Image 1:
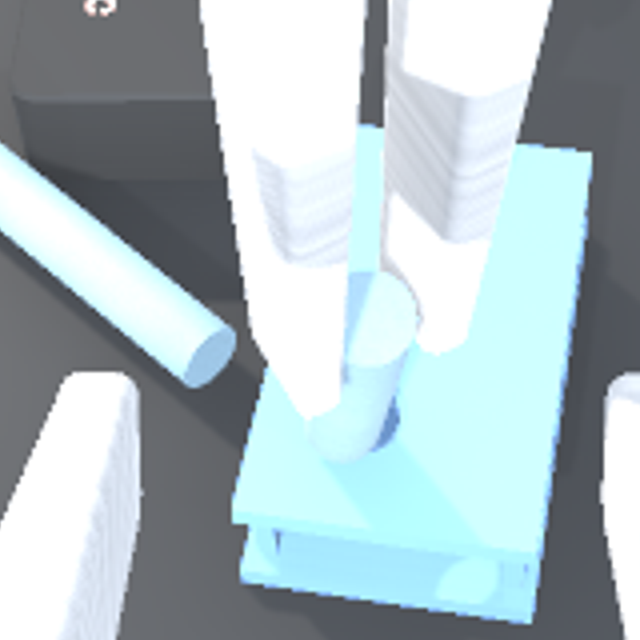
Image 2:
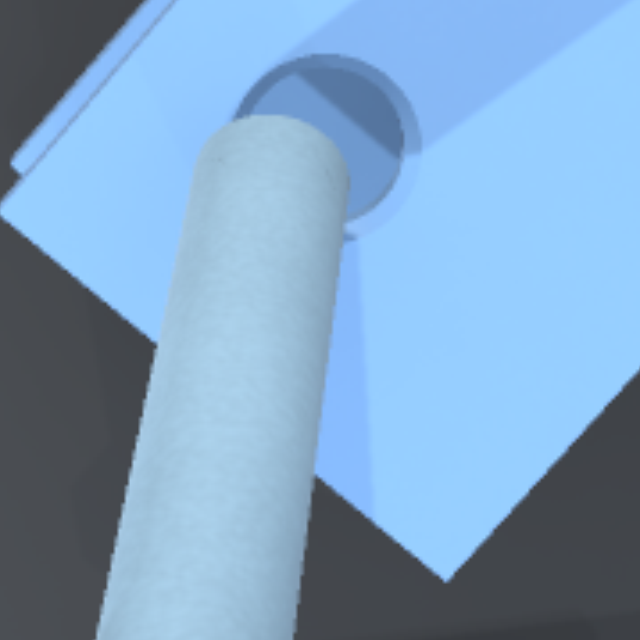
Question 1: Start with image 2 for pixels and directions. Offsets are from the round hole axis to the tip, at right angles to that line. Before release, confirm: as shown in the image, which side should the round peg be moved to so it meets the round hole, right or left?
Right
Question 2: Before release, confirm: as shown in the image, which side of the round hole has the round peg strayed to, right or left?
Left
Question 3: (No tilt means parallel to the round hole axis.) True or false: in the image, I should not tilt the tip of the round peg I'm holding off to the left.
False
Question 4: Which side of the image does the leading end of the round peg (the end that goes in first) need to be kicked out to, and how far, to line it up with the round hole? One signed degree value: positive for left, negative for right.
7°
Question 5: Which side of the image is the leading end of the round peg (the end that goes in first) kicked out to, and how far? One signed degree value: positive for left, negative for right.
-7°
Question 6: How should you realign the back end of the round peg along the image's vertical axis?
Tilt it up
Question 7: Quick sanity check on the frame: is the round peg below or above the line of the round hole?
Below
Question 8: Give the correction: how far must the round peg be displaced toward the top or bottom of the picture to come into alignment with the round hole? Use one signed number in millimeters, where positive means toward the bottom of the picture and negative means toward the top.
-1.8 mm
